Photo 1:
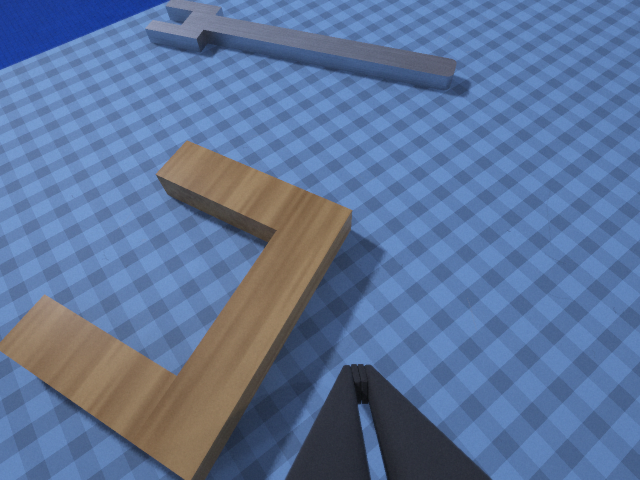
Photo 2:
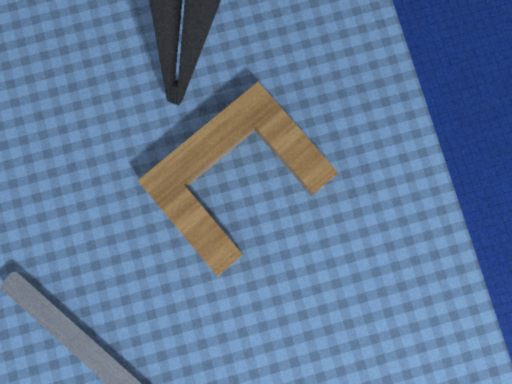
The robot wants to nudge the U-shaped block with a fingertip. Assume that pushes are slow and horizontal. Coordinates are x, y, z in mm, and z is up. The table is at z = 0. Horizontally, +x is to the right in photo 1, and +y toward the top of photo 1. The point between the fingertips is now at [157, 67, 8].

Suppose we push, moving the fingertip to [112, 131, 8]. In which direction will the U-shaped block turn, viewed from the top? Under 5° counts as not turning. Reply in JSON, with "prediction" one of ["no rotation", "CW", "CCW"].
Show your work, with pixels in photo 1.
The push goes from [357, 374] to [256, 234].
In photo 1, it goes mostly up.
The center of mass is at [211, 290].
The push's line passes right of the center of mass.
Pushing up, right of the center of mass, turns it counterclockwise.
Answer: {"prediction": "CCW"}
